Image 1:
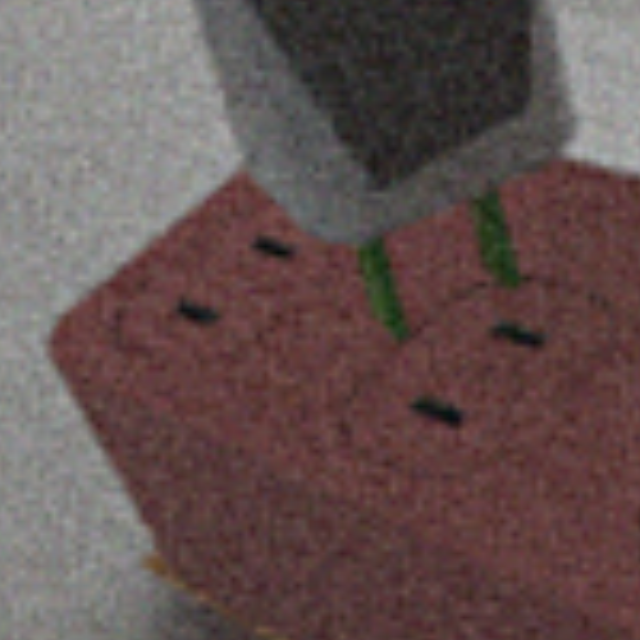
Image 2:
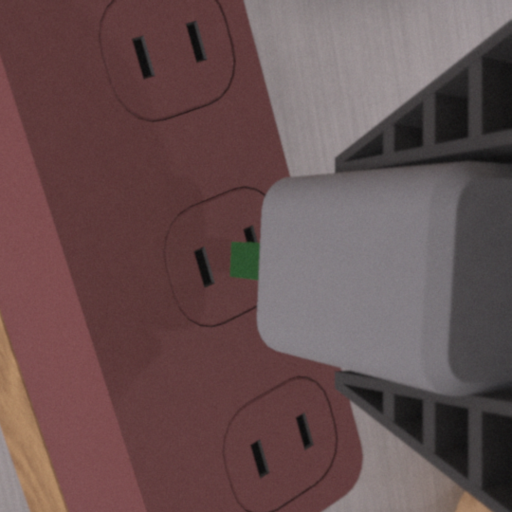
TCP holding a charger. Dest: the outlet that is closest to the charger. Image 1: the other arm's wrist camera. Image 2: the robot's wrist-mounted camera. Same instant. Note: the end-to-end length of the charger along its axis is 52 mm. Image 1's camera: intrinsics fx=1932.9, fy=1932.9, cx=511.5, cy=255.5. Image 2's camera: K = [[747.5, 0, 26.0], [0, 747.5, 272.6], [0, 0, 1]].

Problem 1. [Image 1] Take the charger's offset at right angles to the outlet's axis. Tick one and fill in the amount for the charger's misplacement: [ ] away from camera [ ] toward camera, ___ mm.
Away from camera, 0.7 mm
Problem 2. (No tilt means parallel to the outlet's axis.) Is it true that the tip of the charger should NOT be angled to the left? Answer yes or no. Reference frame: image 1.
yes
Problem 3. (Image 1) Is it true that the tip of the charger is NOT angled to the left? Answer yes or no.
no
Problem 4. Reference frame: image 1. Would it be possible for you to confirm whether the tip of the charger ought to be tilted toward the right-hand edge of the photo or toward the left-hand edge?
It ought to be tilted toward the right-hand edge.
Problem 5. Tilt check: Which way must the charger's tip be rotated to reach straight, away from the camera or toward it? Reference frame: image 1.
The tip must be rotated 5° away from the camera.
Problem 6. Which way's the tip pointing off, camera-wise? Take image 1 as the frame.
Toward the camera.
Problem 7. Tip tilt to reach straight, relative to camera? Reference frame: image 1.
5° away from the camera.
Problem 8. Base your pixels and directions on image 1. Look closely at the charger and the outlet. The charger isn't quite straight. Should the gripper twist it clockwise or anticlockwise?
anticlockwise
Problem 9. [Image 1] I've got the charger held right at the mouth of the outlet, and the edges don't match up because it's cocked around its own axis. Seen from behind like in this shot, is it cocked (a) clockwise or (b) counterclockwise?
a
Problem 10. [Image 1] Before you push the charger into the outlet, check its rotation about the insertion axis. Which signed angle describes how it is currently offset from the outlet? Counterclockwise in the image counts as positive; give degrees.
-20°
